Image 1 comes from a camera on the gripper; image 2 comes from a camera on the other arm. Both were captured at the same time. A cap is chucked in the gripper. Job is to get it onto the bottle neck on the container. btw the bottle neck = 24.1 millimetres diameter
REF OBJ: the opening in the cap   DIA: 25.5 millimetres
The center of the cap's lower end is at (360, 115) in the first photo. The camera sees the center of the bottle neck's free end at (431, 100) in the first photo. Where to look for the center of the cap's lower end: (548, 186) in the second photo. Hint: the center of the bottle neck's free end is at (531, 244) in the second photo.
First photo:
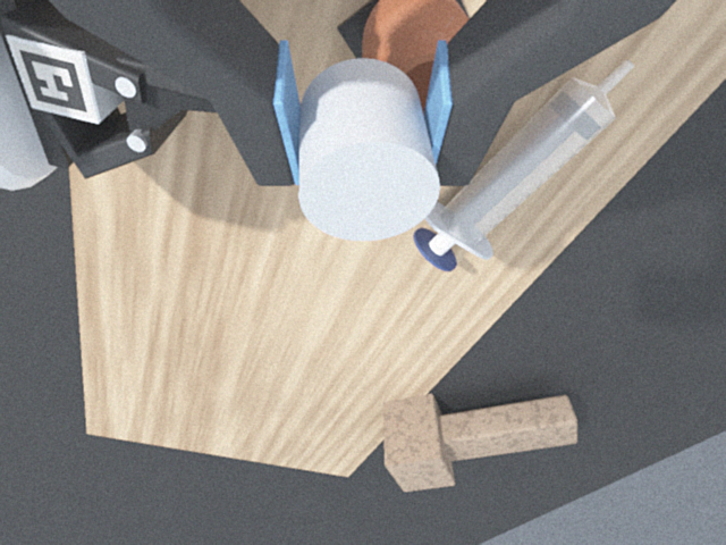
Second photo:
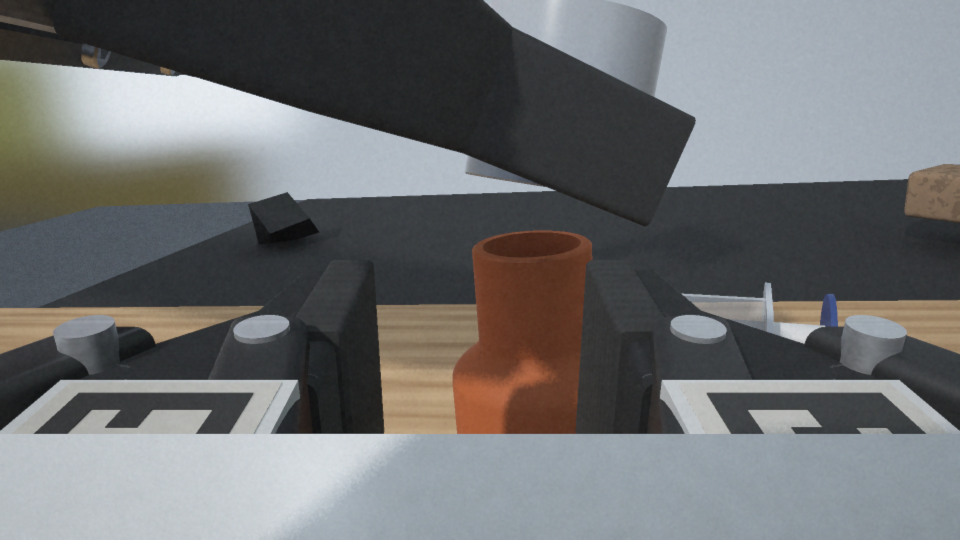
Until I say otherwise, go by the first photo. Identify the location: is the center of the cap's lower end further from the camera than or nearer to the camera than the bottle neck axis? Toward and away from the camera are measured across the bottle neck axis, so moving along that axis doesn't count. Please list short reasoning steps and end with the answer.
The first photo: leading end at (360, 115), bottle neck at (431, 100)
The second photo: leading end at (548, 186), bottle neck at (531, 244)
Let g be the gap along the axis, d the offset away from the first photo's camera, and s the offset to the right in the first photo
s ≈ -18.1 mm
In the first photo it looks -2.8 mm out along the axis: 0.38 g + 0.91 d + 0.18 s = -2.8
In the second photo it looks 9.4 mm out along the axis: 0.97 g + 0.12 d + 0.22 s = 9.4
Solving: g = 14.5 mm, d = -5.5 mm
=> nearer

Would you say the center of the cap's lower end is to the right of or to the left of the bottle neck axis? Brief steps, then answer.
Leading end at (360, 115), bottle neck at (431, 100)
Gap along the axis ≈ 14.6 mm
Pushed straight on, it lands at (360, 92)
Its miss has a component of 69.2 px to the left
Scale that way ≈ 3.83 px/mm
Offset = 69.2 / 3.83 = 18.1 mm
=> left

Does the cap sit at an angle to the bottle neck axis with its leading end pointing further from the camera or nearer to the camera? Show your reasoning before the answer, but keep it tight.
Leading end at (360, 115)
20 mm back along its center line: (367, 175)
If it were straight, that would be at (359, 156)
The difference has a component of 21.9 px further from the camera
At about 4.38 px/mm, that's 21.9 / 4.38 = 5.0 mm
Its tail end leans asin(5.0 / 20) = 14° that way, so its leading end points nearer to the camera
=> nearer

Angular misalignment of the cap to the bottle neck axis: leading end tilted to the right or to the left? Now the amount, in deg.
2° left
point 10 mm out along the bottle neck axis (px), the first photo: (436, 115)
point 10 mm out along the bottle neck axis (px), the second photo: (528, 194)
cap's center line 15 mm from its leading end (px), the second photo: (564, 94)
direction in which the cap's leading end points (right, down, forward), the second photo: [-0.15, 0.98, 0.16]
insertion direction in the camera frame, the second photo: [0.07, 0.96, 0.28]
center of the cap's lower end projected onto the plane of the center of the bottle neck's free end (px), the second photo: (552, 269)

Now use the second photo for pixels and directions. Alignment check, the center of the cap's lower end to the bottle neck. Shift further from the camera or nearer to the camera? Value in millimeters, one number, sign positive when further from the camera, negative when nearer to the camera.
18.6

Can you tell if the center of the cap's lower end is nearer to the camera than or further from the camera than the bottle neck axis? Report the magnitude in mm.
18.6 mm nearer
